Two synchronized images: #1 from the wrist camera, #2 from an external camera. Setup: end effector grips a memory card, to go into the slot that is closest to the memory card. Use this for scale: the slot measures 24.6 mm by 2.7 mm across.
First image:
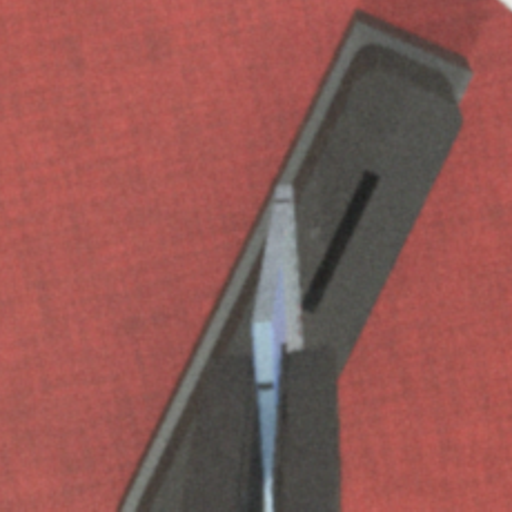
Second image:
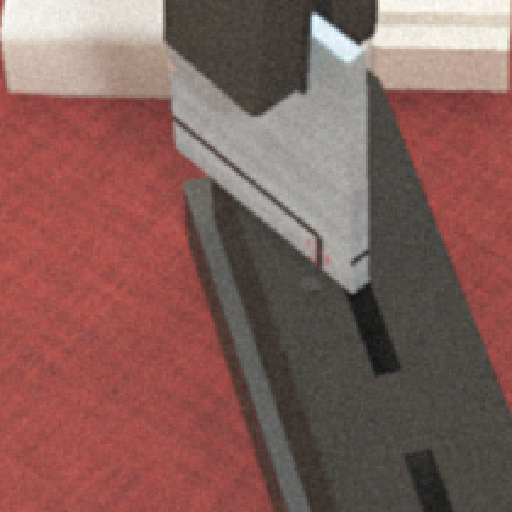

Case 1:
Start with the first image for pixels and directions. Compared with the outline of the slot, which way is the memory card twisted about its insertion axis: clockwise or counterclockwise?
It's twisted counterclockwise.
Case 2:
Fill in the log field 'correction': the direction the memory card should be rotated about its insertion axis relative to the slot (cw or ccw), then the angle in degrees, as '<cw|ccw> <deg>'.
cw 28
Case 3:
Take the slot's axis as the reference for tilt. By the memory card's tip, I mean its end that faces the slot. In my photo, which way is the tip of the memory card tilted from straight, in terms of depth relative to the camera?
Toward the camera
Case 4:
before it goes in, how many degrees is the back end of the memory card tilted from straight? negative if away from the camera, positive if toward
-2°
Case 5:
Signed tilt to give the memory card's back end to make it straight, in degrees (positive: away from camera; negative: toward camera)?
-2°
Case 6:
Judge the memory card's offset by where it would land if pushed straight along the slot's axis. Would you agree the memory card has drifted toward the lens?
Yes
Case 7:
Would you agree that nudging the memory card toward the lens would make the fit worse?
Yes
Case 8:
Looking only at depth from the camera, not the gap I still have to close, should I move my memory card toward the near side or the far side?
Toward the far side.
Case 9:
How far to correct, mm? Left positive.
-7.3 mm
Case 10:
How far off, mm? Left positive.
7.3 mm
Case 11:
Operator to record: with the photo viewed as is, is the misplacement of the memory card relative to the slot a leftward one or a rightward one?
Leftward
